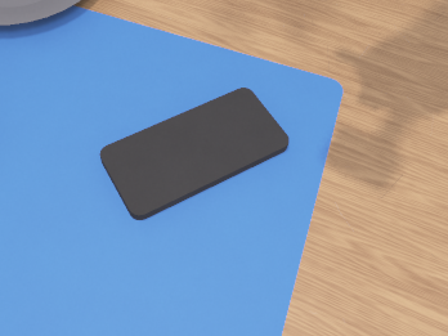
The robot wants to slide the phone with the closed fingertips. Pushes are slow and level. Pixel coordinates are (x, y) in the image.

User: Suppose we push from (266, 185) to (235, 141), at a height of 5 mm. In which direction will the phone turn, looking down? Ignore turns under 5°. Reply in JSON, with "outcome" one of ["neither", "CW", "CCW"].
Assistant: {"outcome": "CCW"}

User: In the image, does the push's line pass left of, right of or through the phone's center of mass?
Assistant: Right of it

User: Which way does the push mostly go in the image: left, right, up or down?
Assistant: up
